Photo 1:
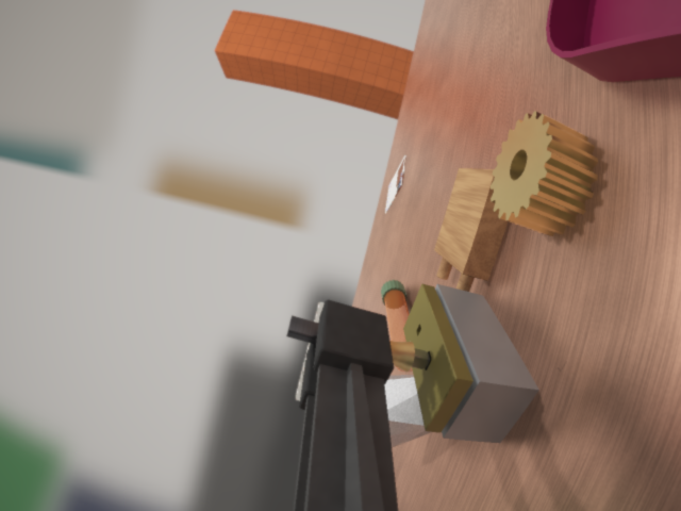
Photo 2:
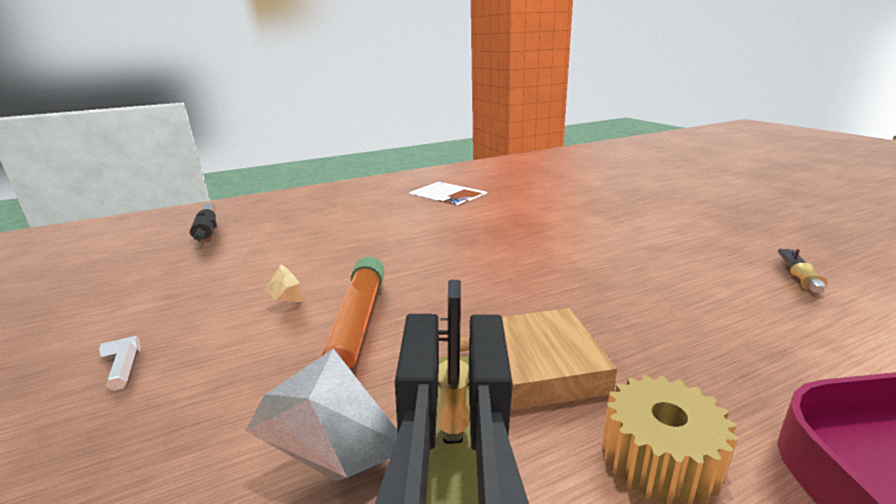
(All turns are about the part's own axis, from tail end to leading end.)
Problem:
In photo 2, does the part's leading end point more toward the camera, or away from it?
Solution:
away
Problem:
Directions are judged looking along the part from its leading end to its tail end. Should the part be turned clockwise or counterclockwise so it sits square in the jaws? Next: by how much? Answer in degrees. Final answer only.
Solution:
0 degrees
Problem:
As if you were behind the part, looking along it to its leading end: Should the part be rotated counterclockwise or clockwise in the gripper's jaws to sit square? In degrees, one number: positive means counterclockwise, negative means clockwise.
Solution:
0
